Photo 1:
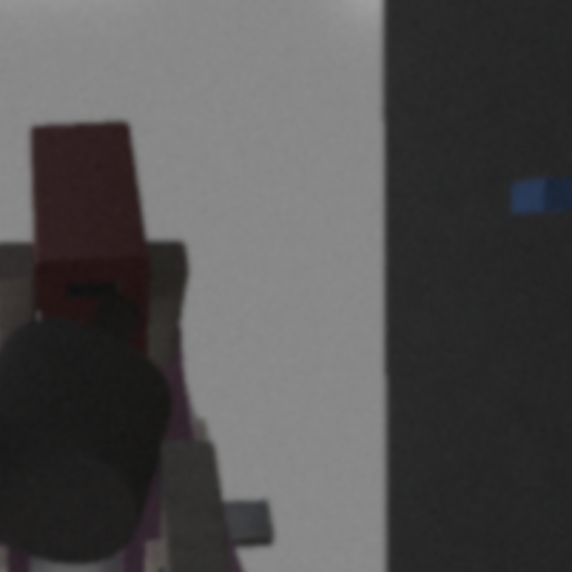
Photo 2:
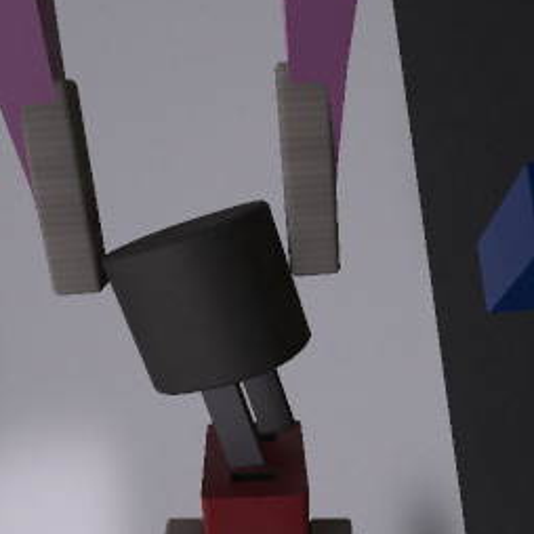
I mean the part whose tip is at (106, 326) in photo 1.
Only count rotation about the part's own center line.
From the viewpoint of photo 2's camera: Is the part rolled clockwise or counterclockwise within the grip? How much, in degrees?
25° clockwise

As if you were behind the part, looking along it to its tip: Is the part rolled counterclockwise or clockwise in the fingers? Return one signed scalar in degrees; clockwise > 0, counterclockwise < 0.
25

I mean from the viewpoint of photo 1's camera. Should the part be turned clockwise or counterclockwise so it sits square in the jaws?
counterclockwise
